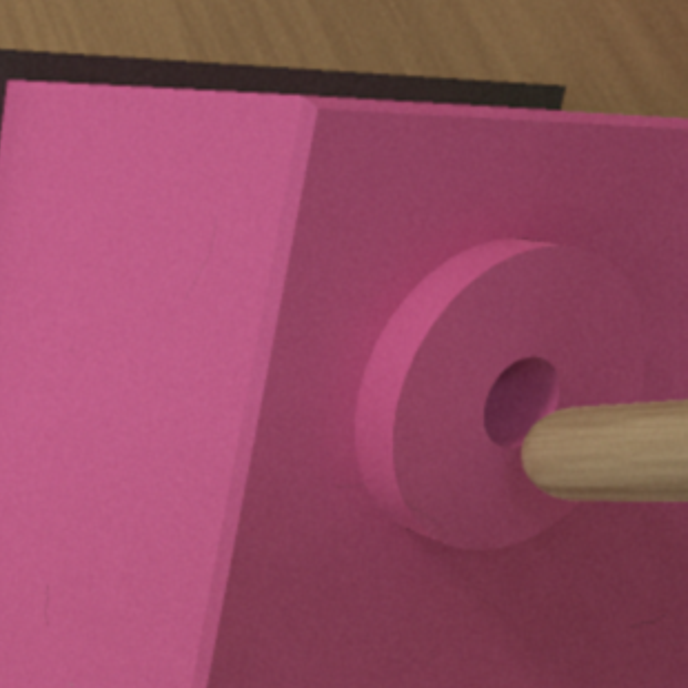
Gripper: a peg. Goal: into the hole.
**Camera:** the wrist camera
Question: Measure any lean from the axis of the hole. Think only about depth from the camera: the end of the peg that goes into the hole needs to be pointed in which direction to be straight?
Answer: Toward the camera
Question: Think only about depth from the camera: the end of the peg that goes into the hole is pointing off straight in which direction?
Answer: Away from the camera
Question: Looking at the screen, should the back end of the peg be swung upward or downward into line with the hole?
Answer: downward
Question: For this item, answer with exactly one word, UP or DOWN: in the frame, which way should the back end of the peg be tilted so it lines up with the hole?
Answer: DOWN
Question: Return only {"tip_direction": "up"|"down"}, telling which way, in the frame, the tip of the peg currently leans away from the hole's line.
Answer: {"tip_direction": "down"}
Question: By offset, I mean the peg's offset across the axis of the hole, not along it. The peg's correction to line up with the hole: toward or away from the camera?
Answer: Toward
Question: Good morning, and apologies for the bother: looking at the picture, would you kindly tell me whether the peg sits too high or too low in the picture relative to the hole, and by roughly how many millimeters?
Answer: Too low, by 2.3 mm
